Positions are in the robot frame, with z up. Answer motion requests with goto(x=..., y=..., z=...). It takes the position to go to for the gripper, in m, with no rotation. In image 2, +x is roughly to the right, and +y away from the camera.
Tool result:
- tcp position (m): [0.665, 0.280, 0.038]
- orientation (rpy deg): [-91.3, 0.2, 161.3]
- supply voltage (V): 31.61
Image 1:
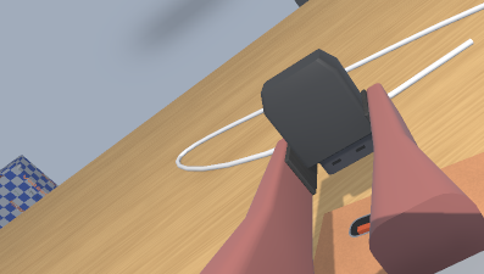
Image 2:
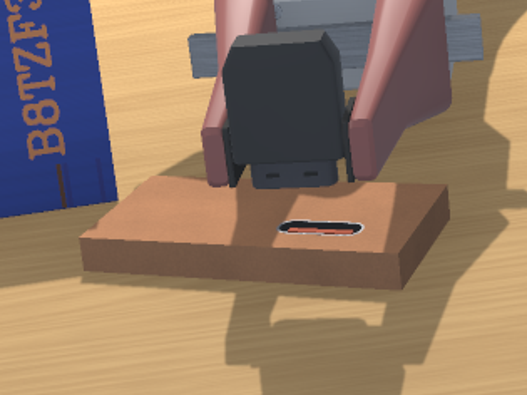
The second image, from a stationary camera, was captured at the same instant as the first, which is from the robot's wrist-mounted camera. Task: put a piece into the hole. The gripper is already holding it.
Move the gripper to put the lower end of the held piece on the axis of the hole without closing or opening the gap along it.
goto(x=0.672, y=0.293, z=0.038)
